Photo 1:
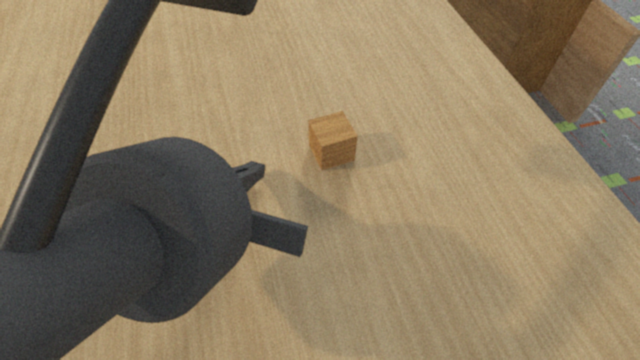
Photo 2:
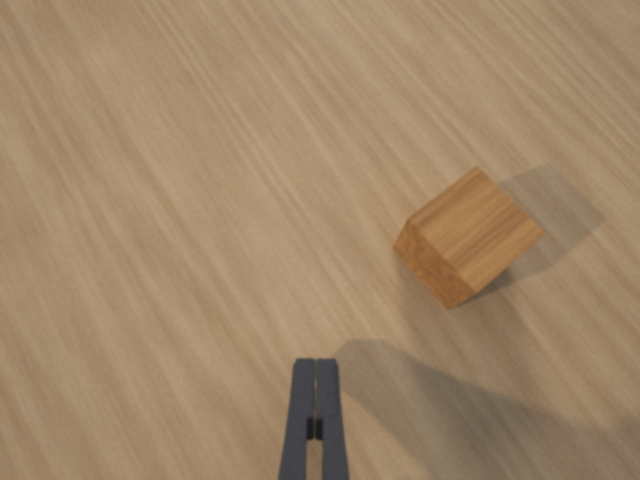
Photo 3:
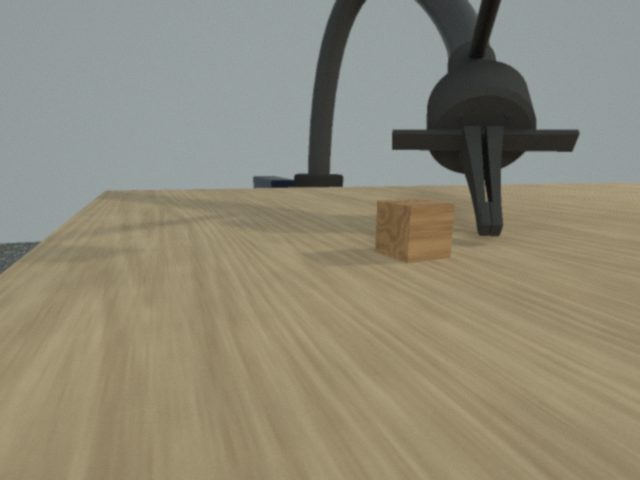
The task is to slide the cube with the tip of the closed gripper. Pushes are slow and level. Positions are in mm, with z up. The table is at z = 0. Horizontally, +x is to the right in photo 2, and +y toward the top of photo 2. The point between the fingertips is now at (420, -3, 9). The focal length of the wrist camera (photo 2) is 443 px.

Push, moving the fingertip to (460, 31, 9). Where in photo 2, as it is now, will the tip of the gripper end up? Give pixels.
(432, 265)

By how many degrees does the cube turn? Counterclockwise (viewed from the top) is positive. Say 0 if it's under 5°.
0

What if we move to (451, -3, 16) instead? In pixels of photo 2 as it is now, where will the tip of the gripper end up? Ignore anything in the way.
(418, 368)
